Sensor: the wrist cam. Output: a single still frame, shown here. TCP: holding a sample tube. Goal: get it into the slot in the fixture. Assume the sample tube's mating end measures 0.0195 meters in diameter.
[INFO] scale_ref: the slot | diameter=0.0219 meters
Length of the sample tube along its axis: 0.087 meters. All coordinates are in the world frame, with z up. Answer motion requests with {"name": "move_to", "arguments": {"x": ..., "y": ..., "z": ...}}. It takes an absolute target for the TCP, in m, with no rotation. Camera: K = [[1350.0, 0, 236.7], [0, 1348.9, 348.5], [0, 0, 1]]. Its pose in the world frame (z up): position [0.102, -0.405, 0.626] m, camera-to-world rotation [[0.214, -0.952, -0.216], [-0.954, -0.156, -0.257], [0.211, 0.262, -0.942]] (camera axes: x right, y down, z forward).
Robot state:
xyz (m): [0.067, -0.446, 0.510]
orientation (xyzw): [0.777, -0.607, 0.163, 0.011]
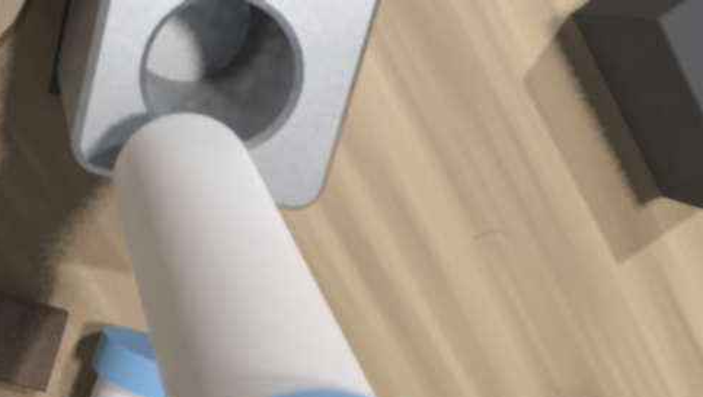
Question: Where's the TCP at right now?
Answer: [0.067, -0.446, 0.510]
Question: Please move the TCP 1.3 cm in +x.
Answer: {"name": "move_to", "arguments": {"x": 0.080, "y": -0.446, "z": 0.510}}
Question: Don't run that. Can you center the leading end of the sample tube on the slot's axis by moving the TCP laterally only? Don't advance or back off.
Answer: {"name": "move_to", "arguments": {"x": 0.080, "y": -0.450, "z": 0.512}}
